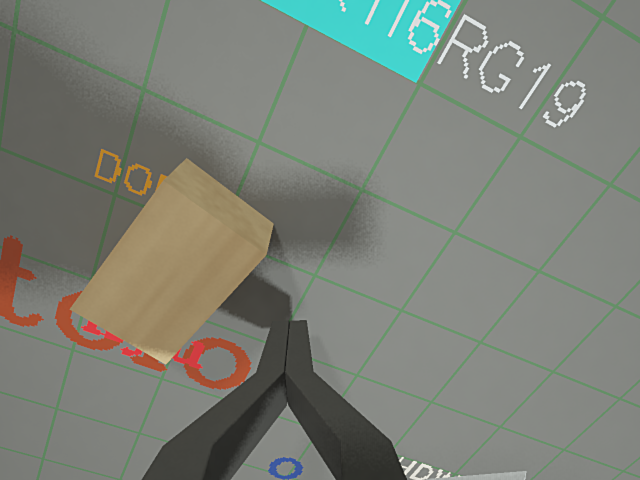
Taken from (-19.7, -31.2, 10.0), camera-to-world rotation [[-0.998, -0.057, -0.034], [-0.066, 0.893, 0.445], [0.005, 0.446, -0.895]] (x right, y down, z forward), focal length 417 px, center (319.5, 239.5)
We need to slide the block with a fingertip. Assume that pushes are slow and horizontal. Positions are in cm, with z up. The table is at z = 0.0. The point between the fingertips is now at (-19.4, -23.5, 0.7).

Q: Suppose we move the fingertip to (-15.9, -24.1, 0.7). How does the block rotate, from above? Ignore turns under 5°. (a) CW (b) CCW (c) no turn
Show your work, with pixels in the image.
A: The push goes from (290, 336) to (160, 312).
In the image, it goes mostly left.
The center of mass is at (175, 264).
The push's line passes below the center of mass.
Pushing left, below the center of mass, turns it clockwise.
Answer: a
